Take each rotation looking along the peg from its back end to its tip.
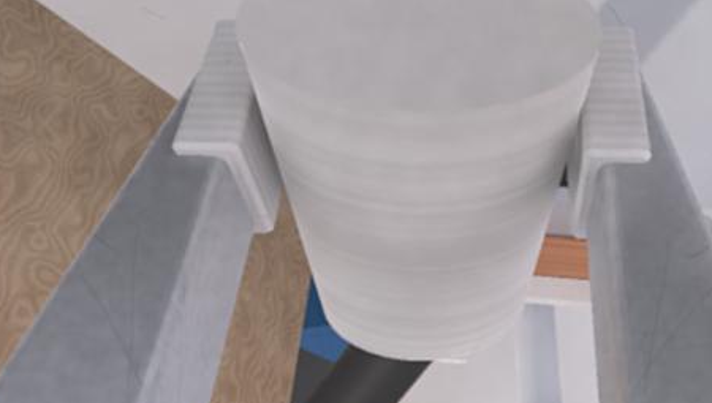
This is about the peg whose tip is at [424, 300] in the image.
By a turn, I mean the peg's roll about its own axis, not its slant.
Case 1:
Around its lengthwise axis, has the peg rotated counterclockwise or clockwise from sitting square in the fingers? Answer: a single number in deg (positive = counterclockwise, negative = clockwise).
2
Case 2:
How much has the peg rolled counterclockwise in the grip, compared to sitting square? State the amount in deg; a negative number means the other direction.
2
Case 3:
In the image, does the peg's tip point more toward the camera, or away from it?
away
